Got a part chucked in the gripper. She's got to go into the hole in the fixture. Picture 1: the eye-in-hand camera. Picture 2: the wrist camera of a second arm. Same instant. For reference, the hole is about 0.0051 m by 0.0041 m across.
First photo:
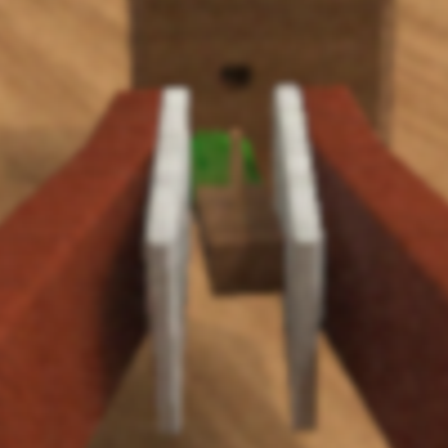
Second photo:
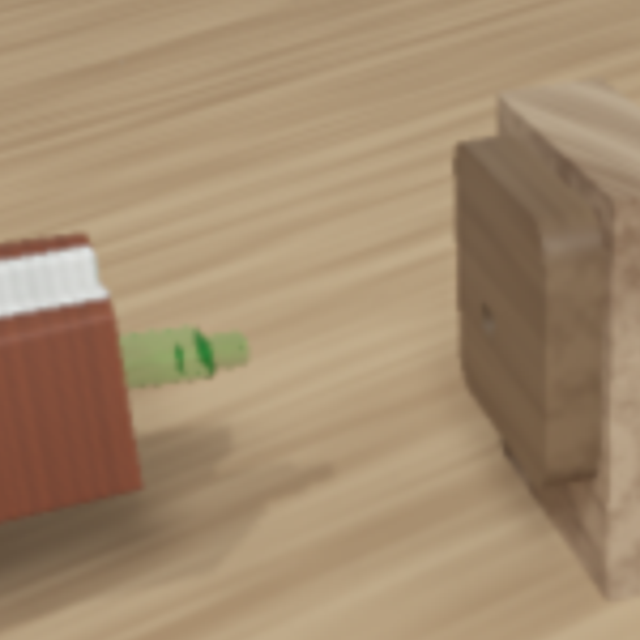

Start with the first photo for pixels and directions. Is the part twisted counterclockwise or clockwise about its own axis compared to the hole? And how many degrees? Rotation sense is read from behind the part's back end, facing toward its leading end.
Hard to tell from this view: probably between 30 degrees clockwise and 5 degrees counterclockwise. A closer look or another angle would help.
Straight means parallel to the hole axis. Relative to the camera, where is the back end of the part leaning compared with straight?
Toward the camera
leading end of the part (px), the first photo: [209, 141]
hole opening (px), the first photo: [236, 74]
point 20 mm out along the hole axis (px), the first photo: [237, 120]
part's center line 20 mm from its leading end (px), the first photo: [225, 191]
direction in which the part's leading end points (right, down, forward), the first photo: [-0.10, -0.28, 0.95]
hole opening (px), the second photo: [488, 321]
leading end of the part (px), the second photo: [243, 346]
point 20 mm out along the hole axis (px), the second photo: [319, 348]
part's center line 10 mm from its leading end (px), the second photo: [159, 357]
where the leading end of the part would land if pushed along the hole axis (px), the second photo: [479, 309]
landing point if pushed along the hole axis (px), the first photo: [211, 74]
